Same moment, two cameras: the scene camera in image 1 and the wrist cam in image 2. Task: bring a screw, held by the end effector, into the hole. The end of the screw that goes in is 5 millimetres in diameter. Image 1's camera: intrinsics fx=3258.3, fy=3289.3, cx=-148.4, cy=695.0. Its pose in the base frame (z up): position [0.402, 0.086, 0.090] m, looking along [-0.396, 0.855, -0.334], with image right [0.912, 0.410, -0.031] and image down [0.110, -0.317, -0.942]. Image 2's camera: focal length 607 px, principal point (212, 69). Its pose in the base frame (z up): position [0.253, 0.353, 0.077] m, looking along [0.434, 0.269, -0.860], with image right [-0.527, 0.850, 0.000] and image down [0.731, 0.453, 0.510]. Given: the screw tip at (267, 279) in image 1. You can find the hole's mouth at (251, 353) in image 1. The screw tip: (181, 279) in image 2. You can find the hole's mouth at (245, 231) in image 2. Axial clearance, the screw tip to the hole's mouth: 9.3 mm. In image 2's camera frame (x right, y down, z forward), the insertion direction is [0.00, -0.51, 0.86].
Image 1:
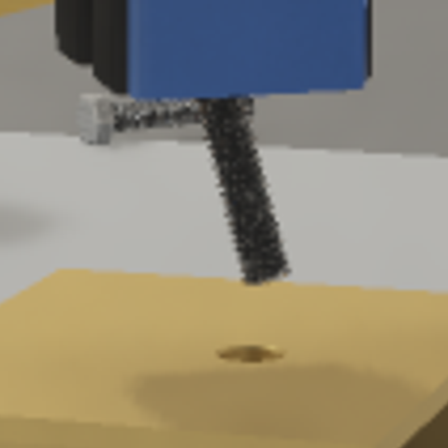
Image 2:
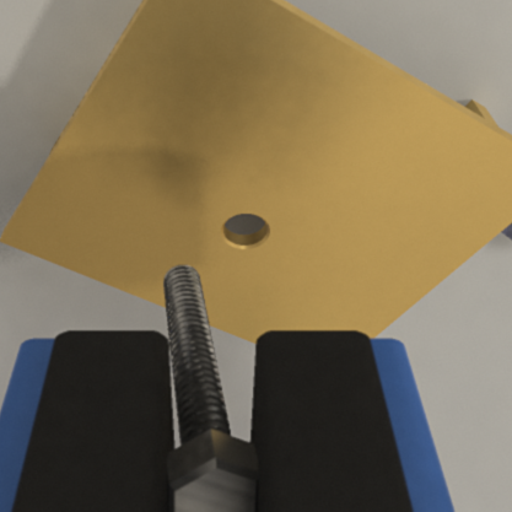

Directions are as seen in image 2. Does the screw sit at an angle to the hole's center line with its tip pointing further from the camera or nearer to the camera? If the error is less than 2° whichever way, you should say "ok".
further

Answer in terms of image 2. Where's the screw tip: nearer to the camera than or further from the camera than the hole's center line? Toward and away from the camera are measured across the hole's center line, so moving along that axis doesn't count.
nearer

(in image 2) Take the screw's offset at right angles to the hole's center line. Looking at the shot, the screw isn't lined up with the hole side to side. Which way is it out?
Left

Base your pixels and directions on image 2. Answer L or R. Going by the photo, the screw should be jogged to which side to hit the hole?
R
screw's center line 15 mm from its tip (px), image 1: (227, 127)
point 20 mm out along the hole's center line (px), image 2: (253, 357)
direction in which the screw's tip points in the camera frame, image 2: [-0.14, -0.28, 0.95]
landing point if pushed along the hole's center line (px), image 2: (184, 227)
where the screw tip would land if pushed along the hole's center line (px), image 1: (266, 374)
